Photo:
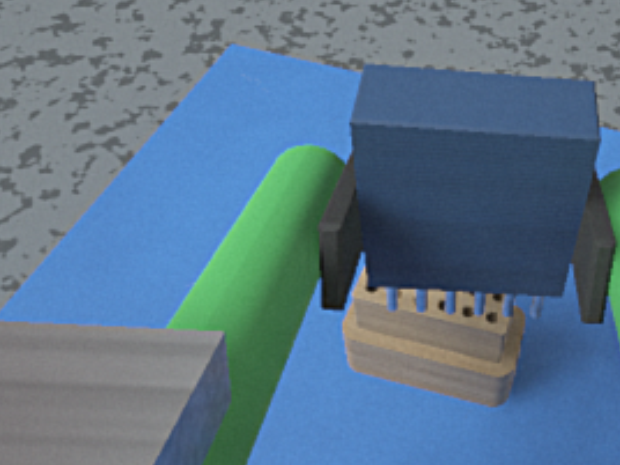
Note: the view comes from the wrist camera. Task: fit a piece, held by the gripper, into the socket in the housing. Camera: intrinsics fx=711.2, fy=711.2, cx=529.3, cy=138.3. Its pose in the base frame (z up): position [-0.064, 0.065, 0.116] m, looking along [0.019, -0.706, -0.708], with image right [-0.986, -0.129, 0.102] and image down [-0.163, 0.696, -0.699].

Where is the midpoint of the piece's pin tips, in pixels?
(465, 297)
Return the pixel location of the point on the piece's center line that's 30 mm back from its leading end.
(477, 126)
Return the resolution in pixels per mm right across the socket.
7.1
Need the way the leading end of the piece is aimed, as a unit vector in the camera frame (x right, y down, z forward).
[-0.10, 0.70, 0.71]
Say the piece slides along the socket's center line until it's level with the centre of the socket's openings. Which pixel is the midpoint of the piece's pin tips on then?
(462, 338)
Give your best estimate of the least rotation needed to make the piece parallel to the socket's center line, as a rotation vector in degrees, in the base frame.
[0, 0, 0]
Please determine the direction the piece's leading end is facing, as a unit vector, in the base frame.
[0.00, 0.00, -1.00]
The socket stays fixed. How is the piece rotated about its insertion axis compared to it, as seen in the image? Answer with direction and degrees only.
counterclockwise 13 degrees
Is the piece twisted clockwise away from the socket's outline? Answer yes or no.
No
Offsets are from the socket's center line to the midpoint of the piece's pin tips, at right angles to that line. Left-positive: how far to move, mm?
4 mm
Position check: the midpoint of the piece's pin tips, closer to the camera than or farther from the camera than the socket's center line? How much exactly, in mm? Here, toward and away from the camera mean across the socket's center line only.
Closer, 7 mm
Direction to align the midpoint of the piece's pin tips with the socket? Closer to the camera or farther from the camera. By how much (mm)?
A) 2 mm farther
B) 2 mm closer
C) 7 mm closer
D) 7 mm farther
D
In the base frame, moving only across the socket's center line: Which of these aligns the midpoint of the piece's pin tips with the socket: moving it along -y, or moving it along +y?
-y
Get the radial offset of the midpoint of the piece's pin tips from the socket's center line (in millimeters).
8 mm
